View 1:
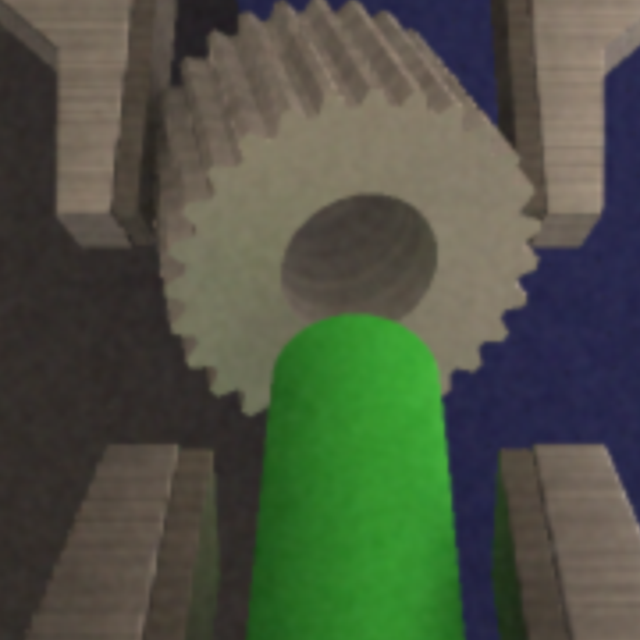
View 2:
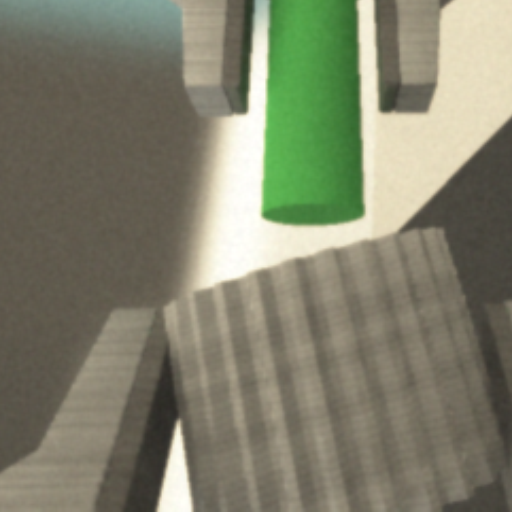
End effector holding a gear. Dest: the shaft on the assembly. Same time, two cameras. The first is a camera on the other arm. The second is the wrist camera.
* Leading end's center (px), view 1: [360, 266]
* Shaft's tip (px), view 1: [355, 383]
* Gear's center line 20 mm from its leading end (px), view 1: [312, 159]
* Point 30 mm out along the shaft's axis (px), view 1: [355, 183]
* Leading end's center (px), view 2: [307, 270]
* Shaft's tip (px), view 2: [312, 215]
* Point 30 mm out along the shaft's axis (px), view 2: [311, 494]
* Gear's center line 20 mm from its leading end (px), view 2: [352, 464]
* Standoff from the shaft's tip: 7.6 mm
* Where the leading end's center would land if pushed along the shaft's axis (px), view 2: [308, 205]
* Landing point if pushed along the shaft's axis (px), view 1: [360, 325]
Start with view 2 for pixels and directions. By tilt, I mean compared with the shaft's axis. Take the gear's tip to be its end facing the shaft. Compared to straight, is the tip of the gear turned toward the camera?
Yes
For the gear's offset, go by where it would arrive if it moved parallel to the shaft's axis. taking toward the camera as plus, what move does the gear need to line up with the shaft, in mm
-5.9 mm
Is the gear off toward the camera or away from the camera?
toward the camera
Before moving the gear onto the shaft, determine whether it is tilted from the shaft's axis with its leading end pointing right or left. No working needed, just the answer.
Left
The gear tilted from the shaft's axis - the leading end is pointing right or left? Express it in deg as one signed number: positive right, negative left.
-14
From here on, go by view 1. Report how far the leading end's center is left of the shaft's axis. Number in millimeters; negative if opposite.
-0.4
